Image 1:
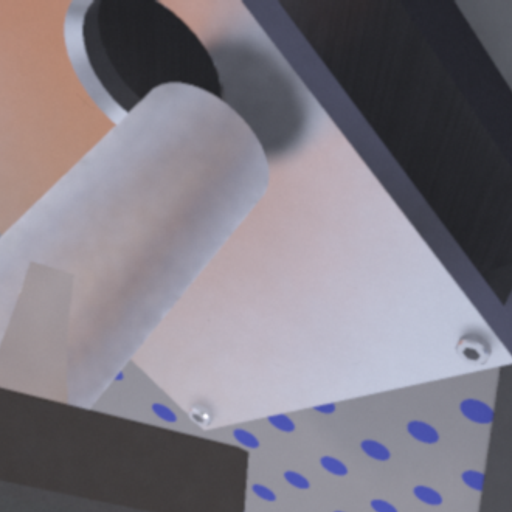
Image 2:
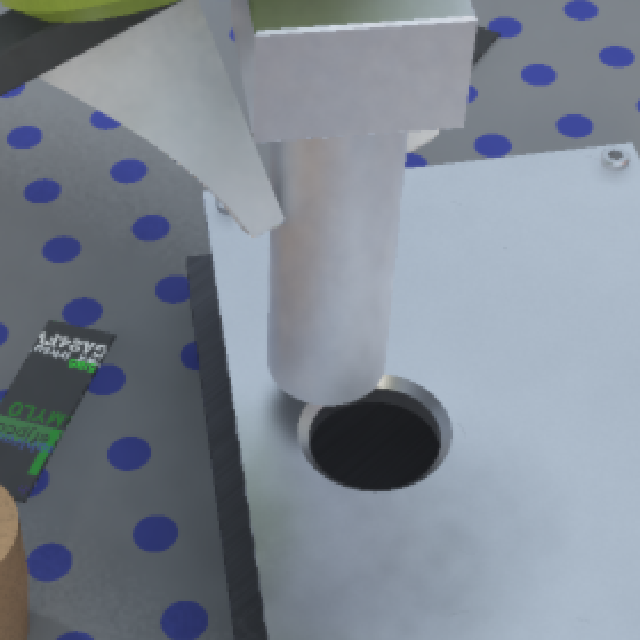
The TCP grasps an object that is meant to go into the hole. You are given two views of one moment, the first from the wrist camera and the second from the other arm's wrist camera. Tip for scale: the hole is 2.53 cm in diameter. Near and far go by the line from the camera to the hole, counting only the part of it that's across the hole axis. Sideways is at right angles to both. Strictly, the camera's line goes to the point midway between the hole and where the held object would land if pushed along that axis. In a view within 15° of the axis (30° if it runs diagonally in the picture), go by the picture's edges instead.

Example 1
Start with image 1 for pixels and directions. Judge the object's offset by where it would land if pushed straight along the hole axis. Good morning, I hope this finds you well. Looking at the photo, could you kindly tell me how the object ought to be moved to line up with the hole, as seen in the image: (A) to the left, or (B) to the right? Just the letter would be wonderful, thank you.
A
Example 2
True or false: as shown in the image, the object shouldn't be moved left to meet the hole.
False
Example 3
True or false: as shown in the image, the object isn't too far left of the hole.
True
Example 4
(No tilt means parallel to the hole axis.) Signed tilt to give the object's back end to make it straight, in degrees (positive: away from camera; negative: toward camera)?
-3°
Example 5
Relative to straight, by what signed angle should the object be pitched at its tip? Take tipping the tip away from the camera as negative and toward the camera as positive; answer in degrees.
-3°
